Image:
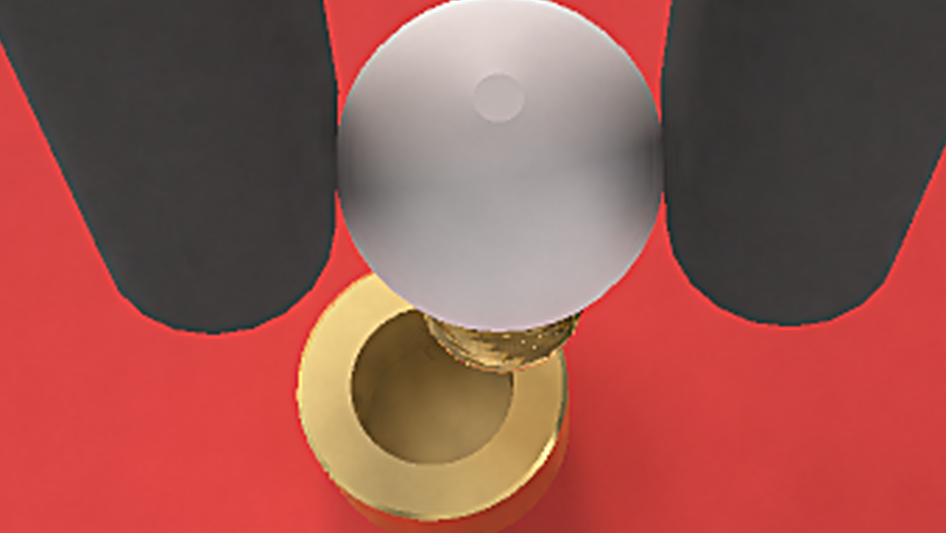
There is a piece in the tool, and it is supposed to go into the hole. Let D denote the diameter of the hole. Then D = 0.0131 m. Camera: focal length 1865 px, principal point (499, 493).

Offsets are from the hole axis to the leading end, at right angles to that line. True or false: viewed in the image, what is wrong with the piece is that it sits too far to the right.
True

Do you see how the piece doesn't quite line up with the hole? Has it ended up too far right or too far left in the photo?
It's ended up too far right.

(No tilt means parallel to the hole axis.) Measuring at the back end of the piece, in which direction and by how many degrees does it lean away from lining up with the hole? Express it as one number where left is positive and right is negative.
-2°

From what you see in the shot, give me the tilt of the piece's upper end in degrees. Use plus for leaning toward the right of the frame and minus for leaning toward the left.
2°

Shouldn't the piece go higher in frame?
No

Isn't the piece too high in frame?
Yes
